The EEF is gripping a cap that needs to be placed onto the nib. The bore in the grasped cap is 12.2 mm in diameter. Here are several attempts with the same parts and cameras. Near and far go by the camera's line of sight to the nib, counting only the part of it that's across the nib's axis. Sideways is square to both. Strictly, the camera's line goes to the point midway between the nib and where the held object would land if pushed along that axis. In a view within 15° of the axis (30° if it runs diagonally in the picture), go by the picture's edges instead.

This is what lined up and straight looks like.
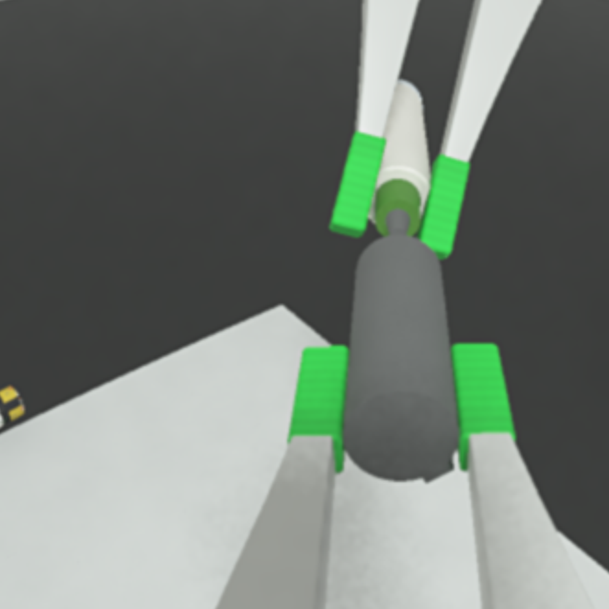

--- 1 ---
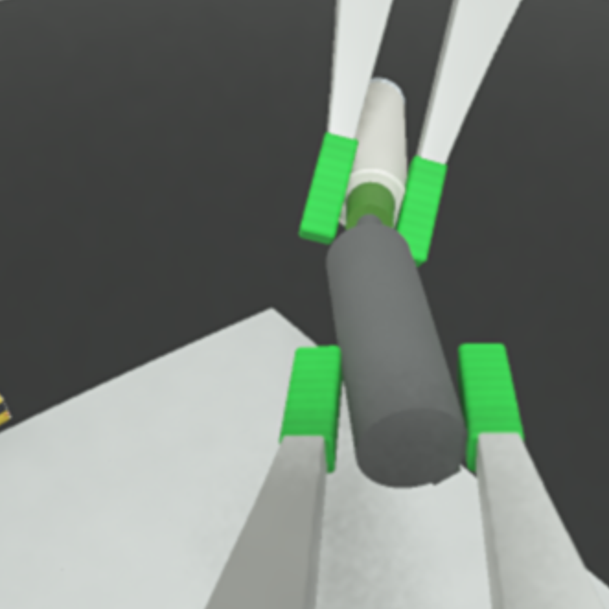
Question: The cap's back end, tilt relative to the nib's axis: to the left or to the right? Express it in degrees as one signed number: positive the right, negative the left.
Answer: 9
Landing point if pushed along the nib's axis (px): x=370, y=240

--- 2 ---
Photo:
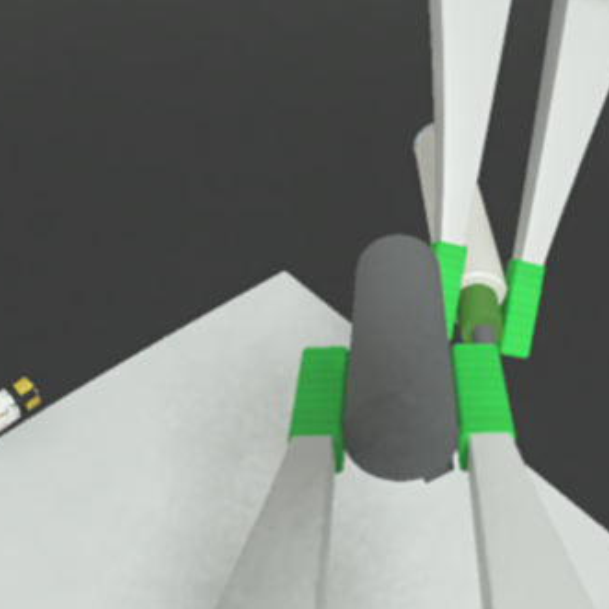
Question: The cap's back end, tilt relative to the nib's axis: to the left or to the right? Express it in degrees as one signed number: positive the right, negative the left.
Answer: -2
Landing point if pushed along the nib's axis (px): x=396, y=249

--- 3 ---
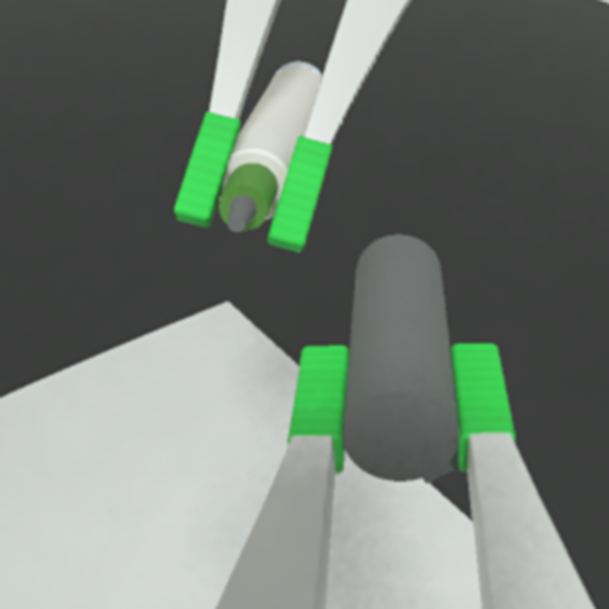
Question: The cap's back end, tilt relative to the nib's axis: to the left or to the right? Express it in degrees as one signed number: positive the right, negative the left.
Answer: 0
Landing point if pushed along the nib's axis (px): x=398, y=269

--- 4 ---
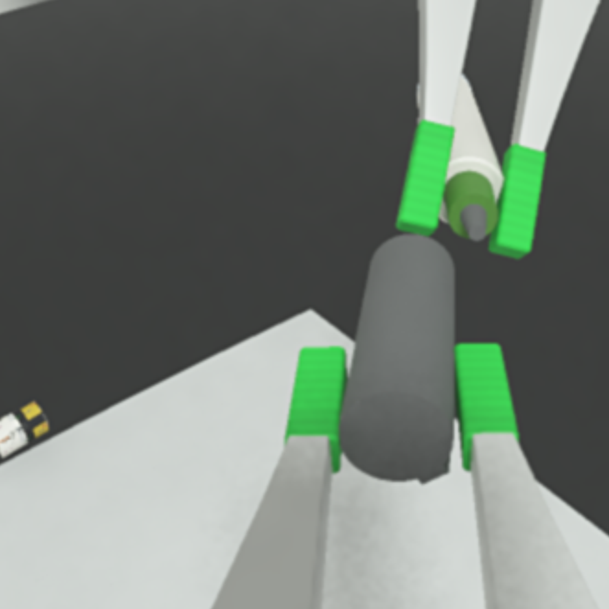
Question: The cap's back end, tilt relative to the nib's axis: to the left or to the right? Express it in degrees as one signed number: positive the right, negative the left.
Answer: -4
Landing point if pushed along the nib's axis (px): x=411, y=266

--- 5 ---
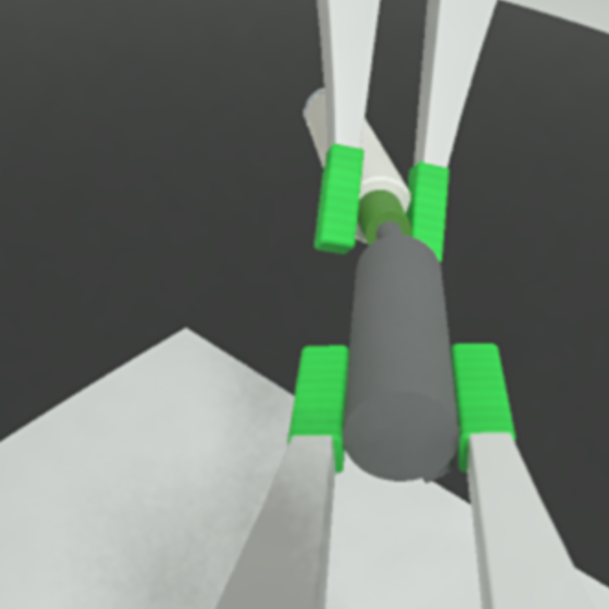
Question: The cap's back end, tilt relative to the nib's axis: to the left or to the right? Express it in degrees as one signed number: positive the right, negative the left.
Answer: -10
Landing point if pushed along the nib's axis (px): x=388, y=249
